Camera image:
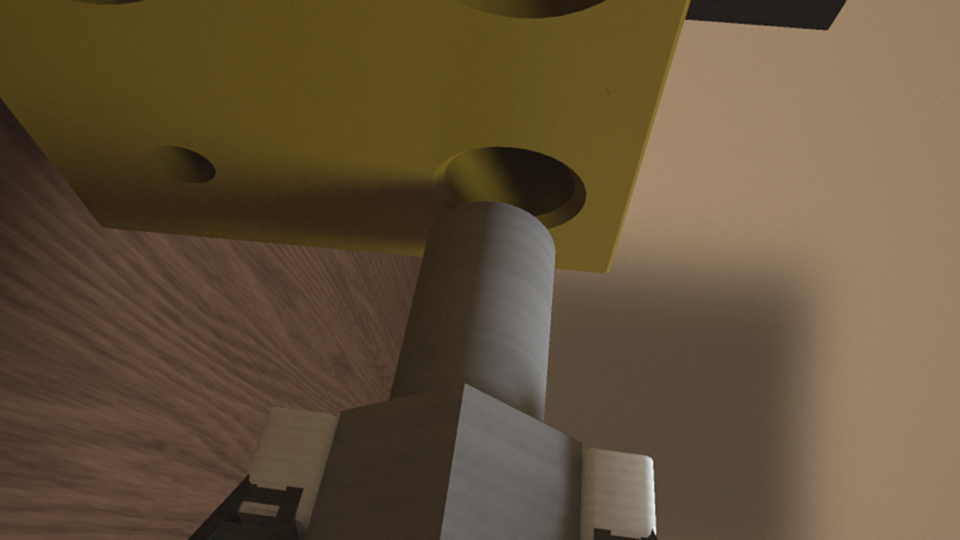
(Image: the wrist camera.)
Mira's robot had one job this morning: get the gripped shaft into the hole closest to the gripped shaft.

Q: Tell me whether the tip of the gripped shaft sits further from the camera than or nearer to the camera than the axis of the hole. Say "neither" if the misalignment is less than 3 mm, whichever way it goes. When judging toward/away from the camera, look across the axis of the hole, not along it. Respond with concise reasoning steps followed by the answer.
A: Tip at (490, 251), hole at (508, 193)
Gap along the axis ≈ 8.3 mm
Pushed straight in, it lands at (495, 210)
Its miss has a component of 19.0 px further from the camera
Scale that way ≈ 3.09 px/mm
Offset = 19.0 / 3.09 = 6.1 mm
Final answer: further
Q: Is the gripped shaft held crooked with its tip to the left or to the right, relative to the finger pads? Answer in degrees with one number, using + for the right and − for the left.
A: 0
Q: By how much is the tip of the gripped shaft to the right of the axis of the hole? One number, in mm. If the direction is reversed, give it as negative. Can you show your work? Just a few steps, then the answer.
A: Tip at (490, 251), hole at (508, 193)
Gap along the axis ≈ 8.3 mm
Pushed straight in, it lands at (495, 210)
Its miss has a component of 11.2 px to the left
Scale that way ≈ 5.77 px/mm
Offset = 11.2 / 5.77 = 1.9 mm
Final answer: -1.9
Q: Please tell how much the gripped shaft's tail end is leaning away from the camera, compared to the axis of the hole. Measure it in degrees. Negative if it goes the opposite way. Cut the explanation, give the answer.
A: -19
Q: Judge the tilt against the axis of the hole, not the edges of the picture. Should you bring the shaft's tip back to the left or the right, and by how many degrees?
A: The left, 2°
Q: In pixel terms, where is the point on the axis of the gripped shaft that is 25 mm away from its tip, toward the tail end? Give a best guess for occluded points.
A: (473, 363)
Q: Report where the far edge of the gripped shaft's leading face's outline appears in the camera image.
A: (485, 296)
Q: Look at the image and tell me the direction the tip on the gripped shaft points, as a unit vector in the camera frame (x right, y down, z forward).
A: [0.11, -0.68, 0.72]
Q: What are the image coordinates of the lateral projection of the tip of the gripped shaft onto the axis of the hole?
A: (503, 235)
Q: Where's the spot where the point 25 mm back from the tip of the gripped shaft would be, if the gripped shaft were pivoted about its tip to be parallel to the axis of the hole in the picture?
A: (475, 389)
